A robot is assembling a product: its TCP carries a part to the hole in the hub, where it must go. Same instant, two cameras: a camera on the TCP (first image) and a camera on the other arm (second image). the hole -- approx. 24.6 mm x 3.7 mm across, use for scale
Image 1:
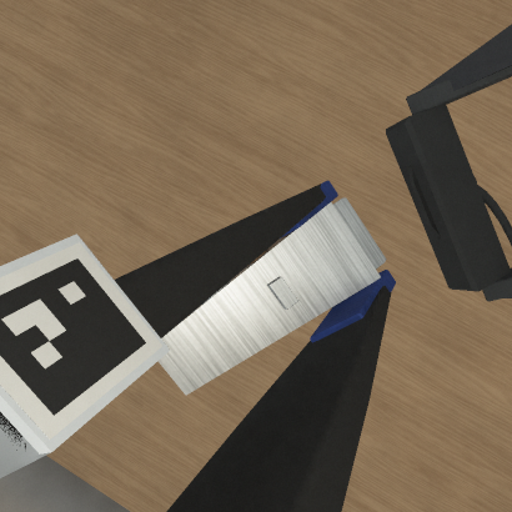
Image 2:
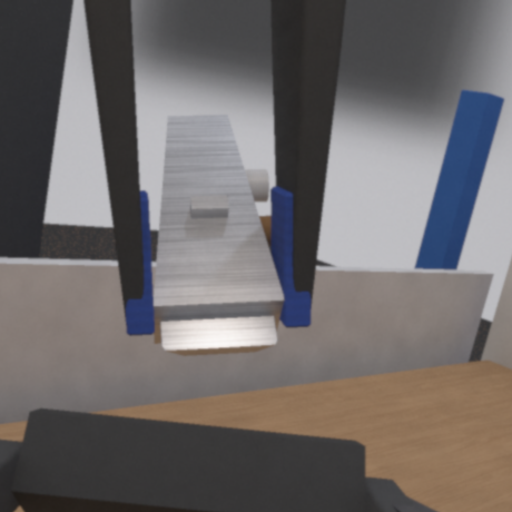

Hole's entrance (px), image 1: [422, 203]
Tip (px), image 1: [364, 229]
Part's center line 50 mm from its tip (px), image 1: [213, 336]
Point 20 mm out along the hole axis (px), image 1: [370, 227]
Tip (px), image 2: [220, 350]
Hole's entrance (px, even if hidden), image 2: [210, 443]
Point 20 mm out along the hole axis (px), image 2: [220, 351]
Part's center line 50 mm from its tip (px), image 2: [201, 166]
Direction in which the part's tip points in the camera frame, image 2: [0.09, 0.86, -0.50]
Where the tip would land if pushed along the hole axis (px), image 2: [210, 446]
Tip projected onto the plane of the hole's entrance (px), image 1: [420, 203]
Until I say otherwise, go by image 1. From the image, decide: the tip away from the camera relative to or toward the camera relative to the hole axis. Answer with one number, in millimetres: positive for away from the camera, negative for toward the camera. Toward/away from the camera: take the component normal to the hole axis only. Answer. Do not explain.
1.9
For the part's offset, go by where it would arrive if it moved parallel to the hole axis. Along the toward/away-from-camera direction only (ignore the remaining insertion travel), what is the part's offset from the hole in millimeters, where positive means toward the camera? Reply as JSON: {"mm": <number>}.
{"mm": -1.9}
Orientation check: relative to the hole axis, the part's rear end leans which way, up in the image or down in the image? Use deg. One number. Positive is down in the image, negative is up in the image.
10.4
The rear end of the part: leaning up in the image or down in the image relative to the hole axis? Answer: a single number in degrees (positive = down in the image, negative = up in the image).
10.4
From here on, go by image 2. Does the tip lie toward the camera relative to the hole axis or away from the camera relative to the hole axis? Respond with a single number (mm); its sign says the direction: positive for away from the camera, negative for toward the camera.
1.9
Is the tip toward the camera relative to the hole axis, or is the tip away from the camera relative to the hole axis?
Away
